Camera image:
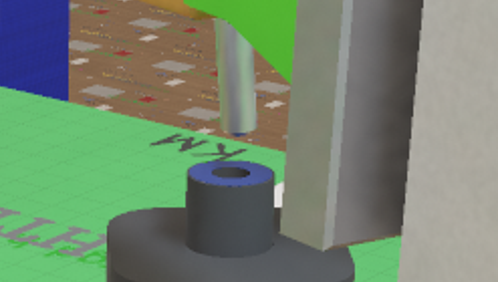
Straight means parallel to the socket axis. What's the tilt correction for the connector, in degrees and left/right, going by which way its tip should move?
5° left
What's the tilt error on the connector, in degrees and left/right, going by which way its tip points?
5° right
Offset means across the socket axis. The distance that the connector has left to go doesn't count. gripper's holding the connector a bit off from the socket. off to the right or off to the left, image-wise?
to the right
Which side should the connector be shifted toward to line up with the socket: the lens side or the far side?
the lens side
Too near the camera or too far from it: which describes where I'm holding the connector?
Too far from it.
